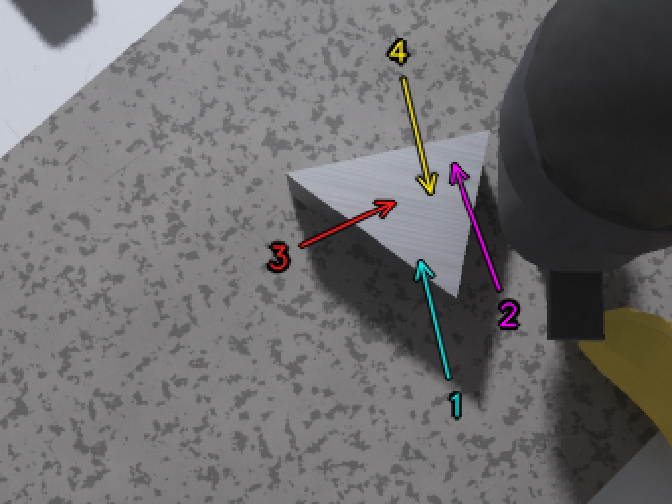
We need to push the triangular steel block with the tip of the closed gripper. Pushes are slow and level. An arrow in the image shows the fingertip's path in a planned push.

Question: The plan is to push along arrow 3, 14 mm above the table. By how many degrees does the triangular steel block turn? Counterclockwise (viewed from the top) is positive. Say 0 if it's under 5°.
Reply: -33
